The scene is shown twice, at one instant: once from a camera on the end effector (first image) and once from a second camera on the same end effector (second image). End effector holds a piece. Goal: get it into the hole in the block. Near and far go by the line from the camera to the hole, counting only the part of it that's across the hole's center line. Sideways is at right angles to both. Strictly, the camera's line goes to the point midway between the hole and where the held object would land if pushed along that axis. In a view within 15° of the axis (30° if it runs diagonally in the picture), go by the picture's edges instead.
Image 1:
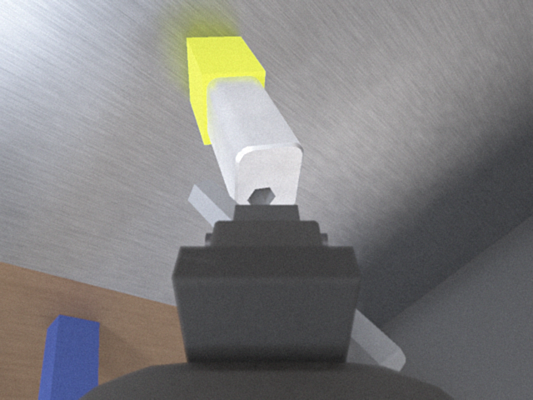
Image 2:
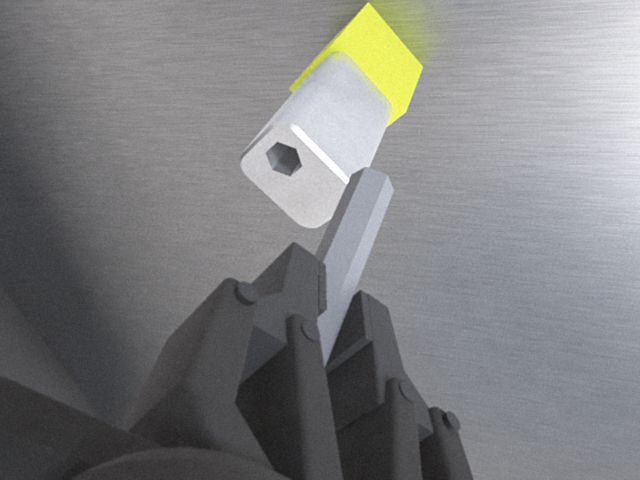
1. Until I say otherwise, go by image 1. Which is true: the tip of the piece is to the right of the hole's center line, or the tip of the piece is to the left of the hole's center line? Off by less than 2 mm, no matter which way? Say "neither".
left
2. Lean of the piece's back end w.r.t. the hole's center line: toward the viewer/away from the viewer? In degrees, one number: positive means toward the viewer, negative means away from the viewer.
3
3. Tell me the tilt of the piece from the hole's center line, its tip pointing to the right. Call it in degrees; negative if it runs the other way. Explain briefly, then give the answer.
Tip at [203, 193]
50 mm back along its center line: [276, 264]
If it were straight, that would be at [231, 295]
The difference has a component of 52.7 px to the right
At about 3.26 px/mm, that's 52.7 / 3.26 = 16.2 mm
Its back end leans asin(16.2 / 50) = 19° that way, so its tip points to the left
So: -19
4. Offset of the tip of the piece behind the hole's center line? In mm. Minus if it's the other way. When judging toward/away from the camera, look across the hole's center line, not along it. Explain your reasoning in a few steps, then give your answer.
Image 1: tip at [203, 193], hole at [261, 198]
Image 2: tip at [373, 180], hole at [283, 159]
Let g be the gap along the axis, d the offset away from image 1's camera, and s the offset to the right in image 1
s ≈ -23.2 mm
In image 1 it looks -11.0 mm out along the axis: 0.69 g + 0.72 d + 0.06 s = -11.0
In image 2 it looks 26.1 mm across the axis (right is positive): -1.0 d + 0.1 s = 26.1
Solving: g = 15.7 mm, d = -28.4 mm
So: -28.4
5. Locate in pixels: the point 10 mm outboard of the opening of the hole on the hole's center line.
[267, 211]
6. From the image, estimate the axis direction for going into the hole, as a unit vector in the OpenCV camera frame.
[-0.29, -0.64, 0.72]
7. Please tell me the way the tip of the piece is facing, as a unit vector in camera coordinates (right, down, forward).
[-0.56, -0.45, 0.69]
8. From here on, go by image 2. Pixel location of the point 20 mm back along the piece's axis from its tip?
[351, 232]
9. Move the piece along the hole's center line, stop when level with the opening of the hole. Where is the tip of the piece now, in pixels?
[383, 155]
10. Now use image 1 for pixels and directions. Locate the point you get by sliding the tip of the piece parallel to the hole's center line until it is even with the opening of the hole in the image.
[196, 170]
